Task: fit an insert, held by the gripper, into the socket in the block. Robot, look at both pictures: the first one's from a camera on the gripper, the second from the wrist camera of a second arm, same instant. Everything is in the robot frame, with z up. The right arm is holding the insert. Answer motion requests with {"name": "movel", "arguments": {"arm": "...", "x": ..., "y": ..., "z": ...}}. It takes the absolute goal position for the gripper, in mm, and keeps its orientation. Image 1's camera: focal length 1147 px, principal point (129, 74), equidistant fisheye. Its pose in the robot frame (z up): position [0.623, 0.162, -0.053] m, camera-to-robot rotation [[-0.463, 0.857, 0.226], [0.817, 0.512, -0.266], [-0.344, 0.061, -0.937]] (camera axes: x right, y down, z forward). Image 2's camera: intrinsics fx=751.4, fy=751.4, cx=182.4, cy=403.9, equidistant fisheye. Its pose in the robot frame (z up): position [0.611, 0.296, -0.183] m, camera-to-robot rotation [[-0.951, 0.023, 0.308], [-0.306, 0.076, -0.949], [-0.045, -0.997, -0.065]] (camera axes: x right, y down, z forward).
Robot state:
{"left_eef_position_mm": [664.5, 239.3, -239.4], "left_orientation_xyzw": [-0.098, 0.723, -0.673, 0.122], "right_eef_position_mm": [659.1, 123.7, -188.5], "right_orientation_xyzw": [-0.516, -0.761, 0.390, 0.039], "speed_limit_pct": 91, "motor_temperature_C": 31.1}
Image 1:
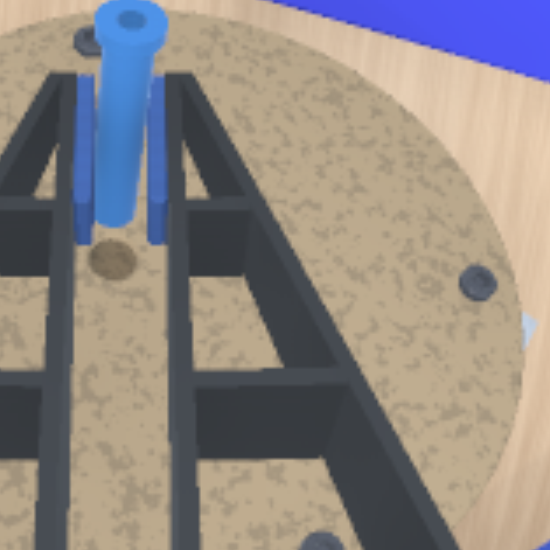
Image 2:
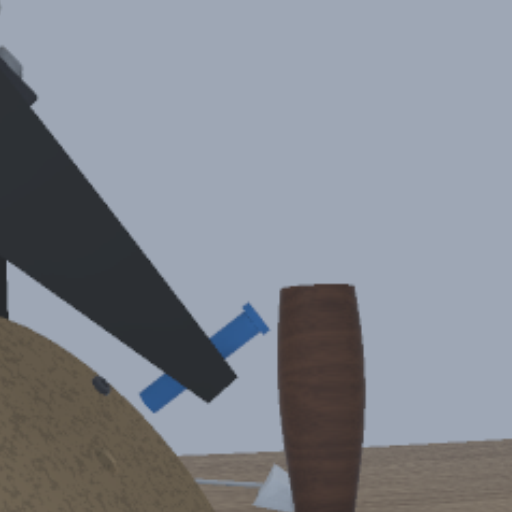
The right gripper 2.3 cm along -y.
{"name": "movel", "arguments": {"arm": "right", "x": 659.1, "y": 100.7, "z": -188.5}}
